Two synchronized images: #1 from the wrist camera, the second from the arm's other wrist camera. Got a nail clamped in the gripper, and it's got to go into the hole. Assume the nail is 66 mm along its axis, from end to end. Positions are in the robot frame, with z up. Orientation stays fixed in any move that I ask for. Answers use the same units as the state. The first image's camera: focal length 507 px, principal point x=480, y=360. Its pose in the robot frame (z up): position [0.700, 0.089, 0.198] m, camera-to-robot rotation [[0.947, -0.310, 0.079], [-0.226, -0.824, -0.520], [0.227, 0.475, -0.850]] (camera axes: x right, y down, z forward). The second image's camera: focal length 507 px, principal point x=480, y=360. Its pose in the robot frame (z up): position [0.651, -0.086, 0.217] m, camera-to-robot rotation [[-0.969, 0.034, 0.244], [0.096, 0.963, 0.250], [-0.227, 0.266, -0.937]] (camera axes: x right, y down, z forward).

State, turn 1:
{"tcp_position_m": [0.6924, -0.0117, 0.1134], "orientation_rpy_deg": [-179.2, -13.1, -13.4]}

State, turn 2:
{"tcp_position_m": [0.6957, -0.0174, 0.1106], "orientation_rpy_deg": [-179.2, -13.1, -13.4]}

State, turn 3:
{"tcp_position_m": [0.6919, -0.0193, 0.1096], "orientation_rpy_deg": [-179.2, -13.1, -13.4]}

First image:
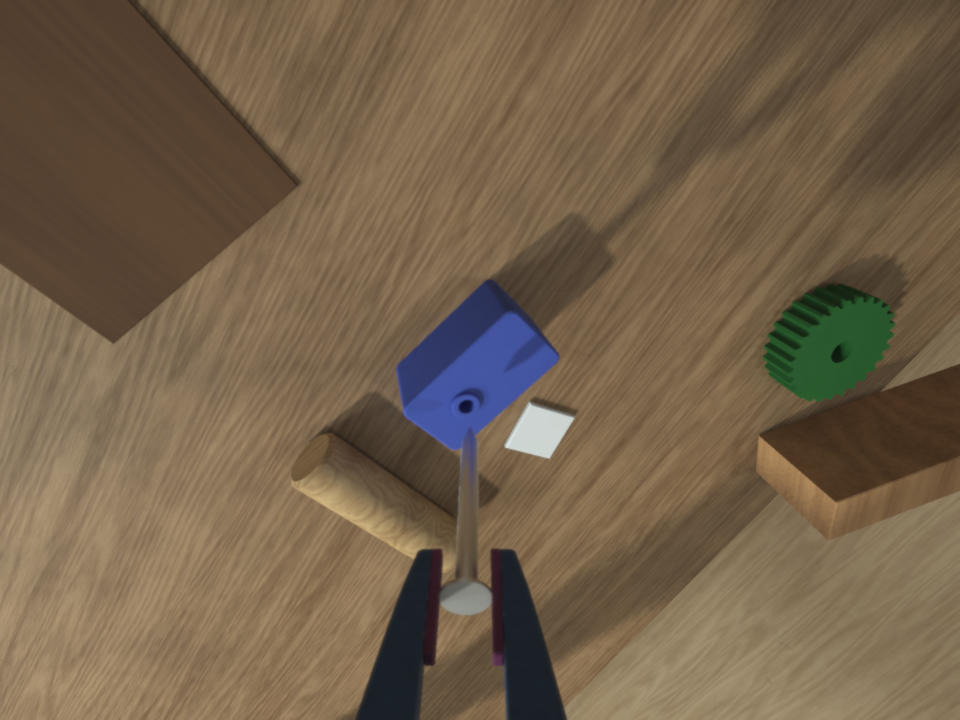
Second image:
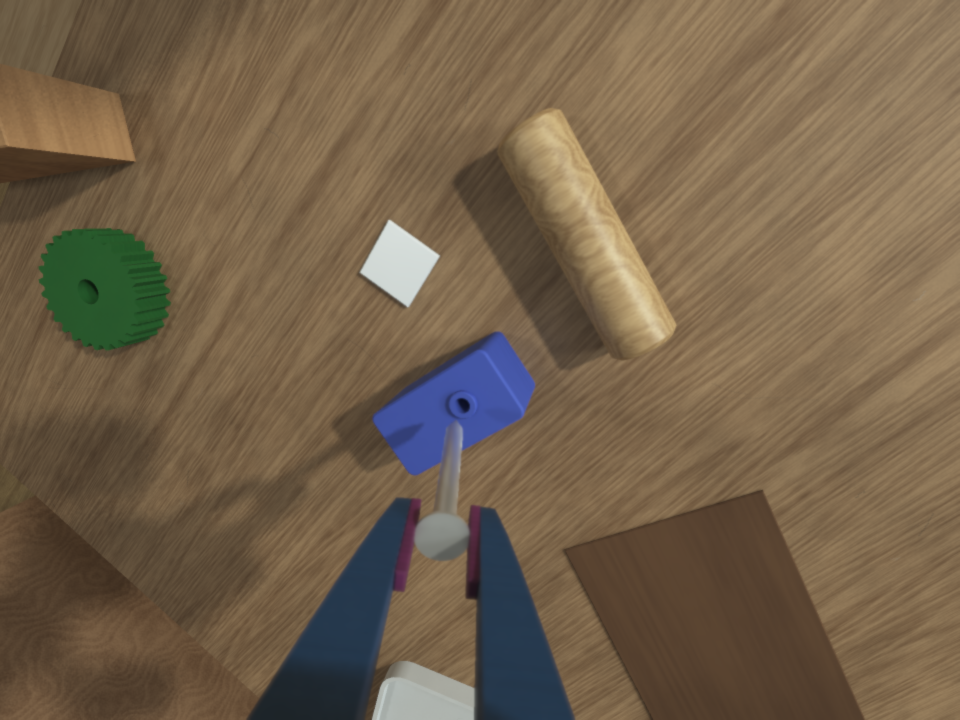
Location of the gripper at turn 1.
[0.6924, -0.0117, 0.1134]

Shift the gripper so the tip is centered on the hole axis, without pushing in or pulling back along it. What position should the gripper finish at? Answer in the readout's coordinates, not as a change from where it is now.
[0.6931, -0.0200, 0.1096]
